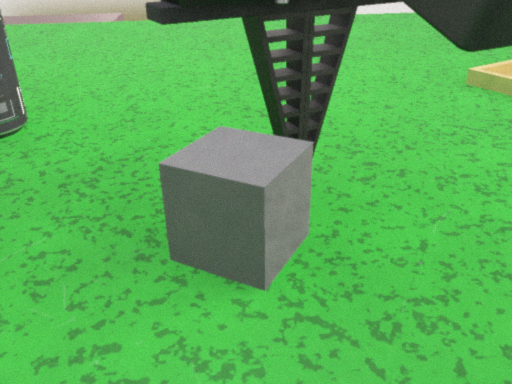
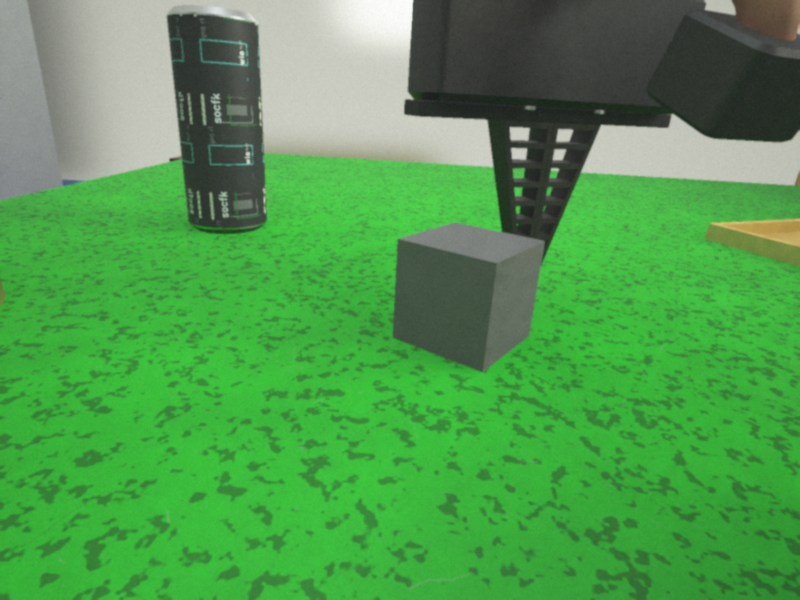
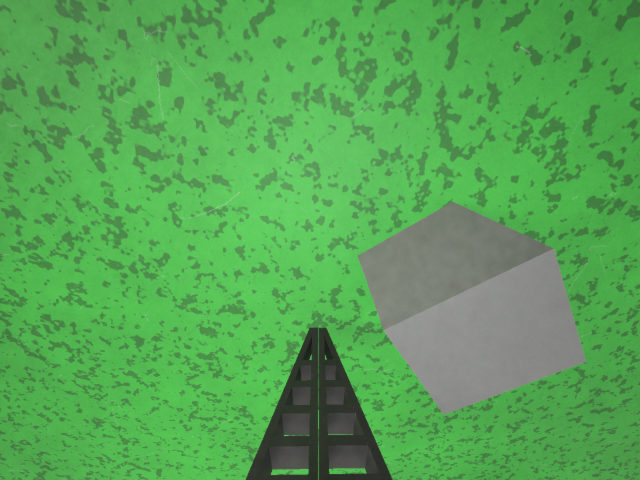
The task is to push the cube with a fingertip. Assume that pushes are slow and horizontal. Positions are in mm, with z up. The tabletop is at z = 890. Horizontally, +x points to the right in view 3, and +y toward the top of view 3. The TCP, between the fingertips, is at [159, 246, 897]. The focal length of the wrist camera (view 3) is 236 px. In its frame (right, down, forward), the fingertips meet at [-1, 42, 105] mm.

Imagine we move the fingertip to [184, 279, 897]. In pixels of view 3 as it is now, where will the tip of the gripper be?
[380, 268]

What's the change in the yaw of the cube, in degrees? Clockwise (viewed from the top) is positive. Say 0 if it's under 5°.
29
